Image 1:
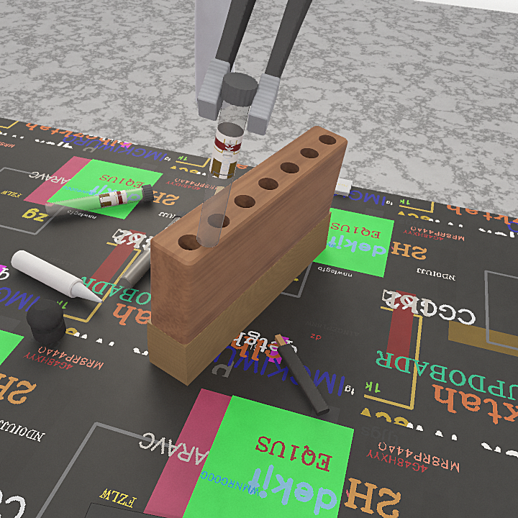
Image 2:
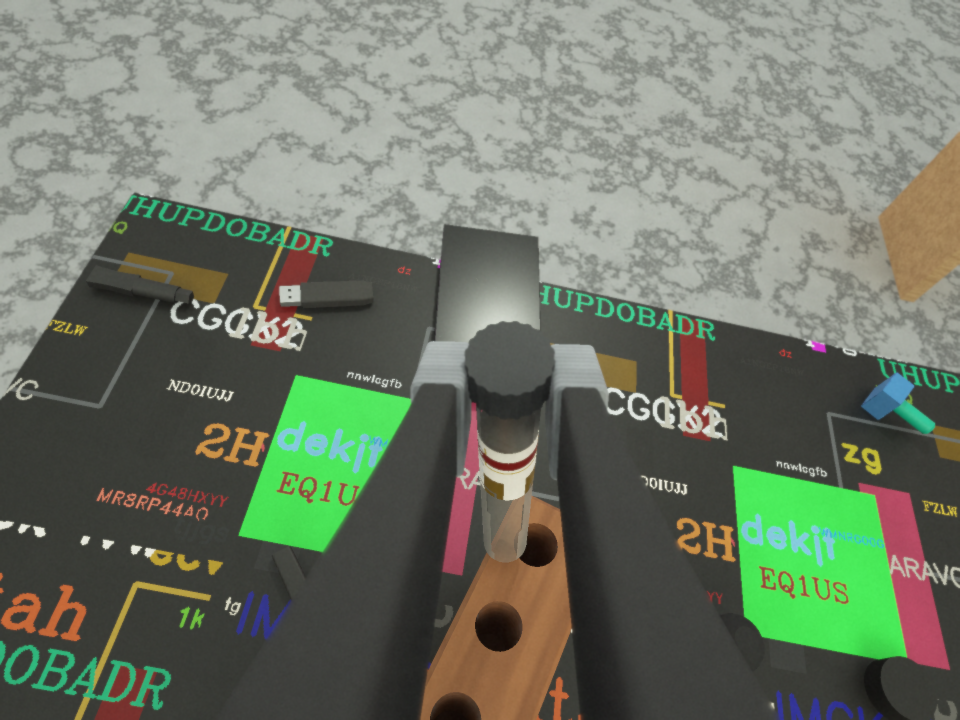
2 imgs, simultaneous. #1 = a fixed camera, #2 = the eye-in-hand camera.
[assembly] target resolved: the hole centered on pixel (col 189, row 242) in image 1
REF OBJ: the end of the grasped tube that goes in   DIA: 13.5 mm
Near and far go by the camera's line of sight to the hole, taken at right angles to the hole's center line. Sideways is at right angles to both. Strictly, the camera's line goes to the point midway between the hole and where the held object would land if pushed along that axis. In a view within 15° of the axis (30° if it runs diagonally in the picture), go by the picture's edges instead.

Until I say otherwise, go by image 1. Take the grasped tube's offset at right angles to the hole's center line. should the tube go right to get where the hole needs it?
no
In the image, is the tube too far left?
No
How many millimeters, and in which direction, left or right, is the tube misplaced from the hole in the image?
10 mm, right
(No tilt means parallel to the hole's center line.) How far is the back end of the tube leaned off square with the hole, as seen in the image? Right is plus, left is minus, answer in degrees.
5°
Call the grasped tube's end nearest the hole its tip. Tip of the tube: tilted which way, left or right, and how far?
5° to the left
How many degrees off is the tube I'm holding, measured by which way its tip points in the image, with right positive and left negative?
-5°
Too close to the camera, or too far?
Too close.
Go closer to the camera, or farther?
Farther.
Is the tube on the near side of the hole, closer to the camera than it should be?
Yes
